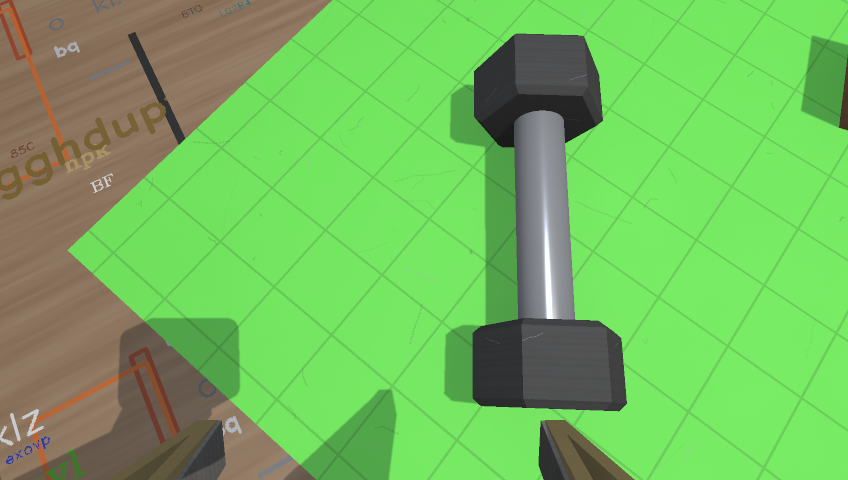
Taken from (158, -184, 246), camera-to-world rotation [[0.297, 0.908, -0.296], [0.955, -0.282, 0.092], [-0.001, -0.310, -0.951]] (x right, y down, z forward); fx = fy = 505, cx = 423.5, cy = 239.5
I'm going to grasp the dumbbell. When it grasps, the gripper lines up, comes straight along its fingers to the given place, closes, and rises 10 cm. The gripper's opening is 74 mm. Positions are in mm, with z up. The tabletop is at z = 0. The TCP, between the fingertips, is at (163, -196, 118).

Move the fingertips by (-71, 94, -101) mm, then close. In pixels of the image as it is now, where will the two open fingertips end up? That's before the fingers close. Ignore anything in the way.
(468, 215) and (621, 215)

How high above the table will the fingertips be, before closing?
17 mm

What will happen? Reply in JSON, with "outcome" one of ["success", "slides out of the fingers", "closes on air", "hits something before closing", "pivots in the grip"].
{"outcome": "success"}
